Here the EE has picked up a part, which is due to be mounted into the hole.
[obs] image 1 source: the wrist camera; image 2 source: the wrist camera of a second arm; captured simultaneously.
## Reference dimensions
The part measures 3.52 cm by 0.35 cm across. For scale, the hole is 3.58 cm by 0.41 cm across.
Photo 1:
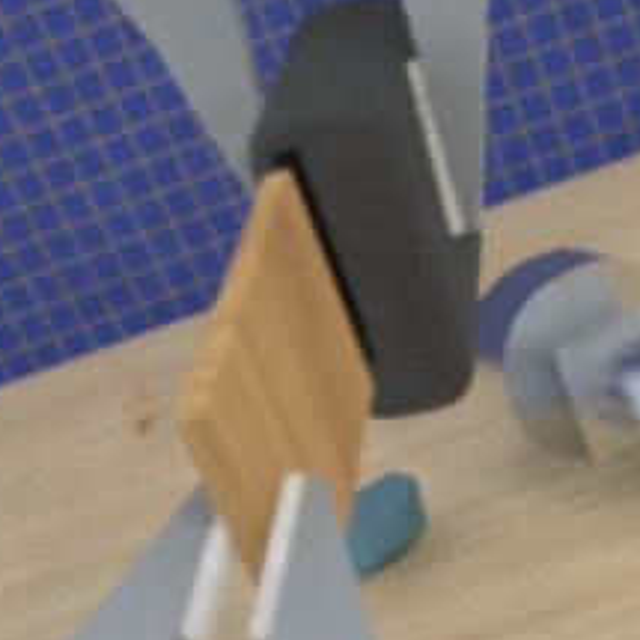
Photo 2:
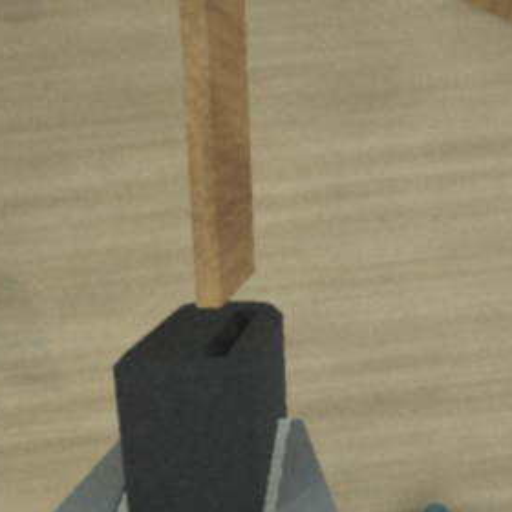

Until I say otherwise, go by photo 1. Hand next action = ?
It's lined up and straight, so guide it straight in.

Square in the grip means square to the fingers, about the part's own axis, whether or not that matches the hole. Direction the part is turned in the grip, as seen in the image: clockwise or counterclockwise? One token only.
counterclockwise

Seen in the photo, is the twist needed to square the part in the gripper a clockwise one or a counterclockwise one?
It's a clockwise twist.
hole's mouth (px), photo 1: (327, 263)
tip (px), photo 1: (321, 286)
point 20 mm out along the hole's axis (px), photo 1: (309, 333)
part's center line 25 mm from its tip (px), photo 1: (296, 382)
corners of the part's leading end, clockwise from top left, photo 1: (264, 175), (289, 169), (373, 386), (350, 391)
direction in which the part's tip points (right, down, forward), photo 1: [0.01, -0.59, 0.81]
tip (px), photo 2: (229, 288)
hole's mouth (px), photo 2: (232, 330)
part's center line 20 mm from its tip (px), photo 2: (223, 160)
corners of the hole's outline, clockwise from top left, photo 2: (237, 310), (258, 310), (225, 356), (198, 356)
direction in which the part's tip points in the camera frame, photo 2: [-0.01, 0.95, 0.32]
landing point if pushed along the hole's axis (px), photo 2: (231, 330)
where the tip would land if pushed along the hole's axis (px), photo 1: (327, 263)
